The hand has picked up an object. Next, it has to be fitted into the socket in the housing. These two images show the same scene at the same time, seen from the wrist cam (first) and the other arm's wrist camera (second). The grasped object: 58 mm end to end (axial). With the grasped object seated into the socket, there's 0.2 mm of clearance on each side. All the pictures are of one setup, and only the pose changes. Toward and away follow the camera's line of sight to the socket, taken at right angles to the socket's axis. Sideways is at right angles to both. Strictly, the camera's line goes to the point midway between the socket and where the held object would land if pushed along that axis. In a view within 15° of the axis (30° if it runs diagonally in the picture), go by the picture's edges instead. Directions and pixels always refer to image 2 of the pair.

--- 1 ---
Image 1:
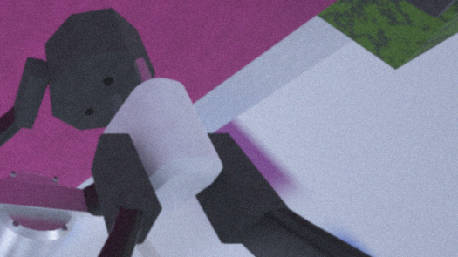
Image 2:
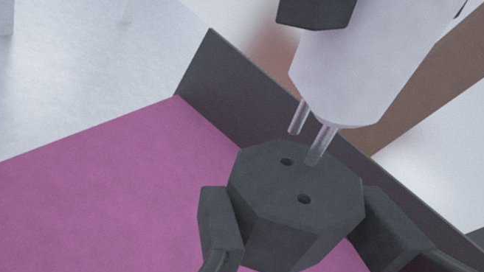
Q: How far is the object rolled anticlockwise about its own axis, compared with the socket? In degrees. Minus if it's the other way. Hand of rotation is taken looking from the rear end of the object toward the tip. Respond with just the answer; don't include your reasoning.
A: 0

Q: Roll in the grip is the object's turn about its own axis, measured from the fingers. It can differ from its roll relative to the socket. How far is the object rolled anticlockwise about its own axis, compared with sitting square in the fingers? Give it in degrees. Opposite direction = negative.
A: -13

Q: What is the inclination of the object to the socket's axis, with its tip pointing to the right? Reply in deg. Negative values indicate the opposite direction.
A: 0

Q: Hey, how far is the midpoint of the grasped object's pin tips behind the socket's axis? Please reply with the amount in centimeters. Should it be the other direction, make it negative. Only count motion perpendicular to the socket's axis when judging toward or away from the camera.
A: 1.48
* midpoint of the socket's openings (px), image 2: (295, 178)

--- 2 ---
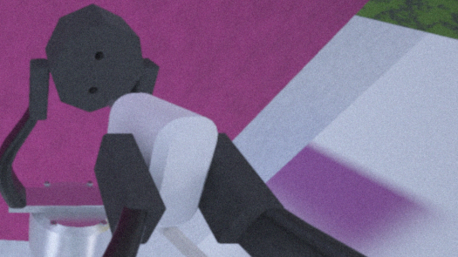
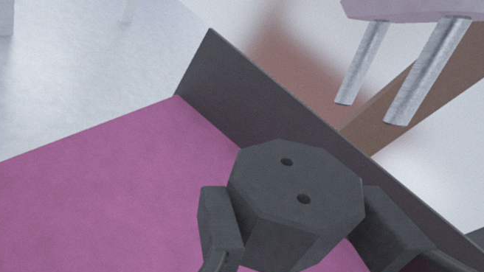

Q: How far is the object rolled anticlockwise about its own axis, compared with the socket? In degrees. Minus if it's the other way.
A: 0

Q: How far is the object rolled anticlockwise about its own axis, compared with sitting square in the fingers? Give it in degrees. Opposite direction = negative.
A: 1

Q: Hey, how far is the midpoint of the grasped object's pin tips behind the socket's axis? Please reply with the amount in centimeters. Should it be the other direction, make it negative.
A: -0.72
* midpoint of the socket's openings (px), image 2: (295, 178)

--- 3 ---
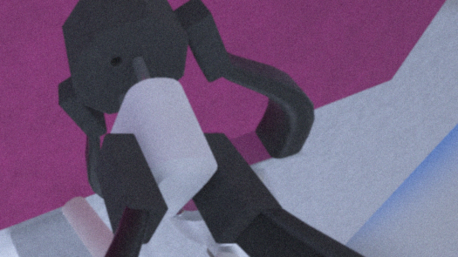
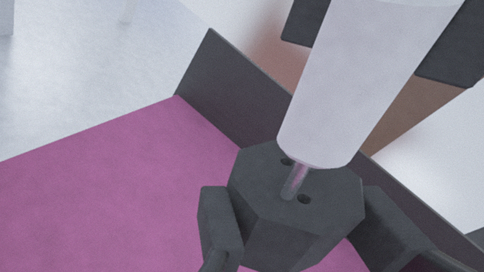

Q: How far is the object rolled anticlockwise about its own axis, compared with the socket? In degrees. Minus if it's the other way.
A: -42

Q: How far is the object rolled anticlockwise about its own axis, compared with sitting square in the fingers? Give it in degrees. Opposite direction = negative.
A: 0

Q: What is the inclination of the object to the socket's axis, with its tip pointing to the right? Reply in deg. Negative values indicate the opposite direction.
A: 1

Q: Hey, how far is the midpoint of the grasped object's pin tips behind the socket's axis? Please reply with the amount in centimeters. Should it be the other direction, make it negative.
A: -0.14
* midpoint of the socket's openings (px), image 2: (295, 178)

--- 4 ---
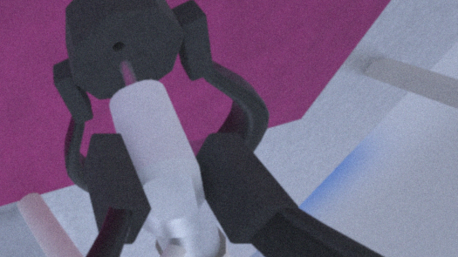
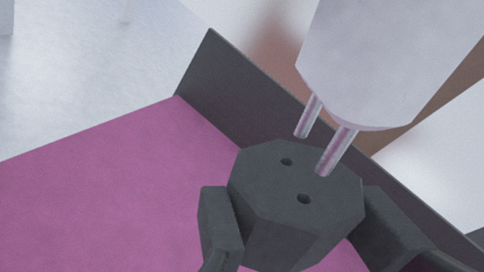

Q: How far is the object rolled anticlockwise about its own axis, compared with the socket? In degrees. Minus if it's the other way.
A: 0

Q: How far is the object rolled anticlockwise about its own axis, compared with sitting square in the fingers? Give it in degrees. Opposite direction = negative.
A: 31

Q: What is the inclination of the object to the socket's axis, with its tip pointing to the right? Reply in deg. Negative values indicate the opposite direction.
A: 0

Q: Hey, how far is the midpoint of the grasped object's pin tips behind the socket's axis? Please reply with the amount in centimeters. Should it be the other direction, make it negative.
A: 0.00
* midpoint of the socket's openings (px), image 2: (295, 178)
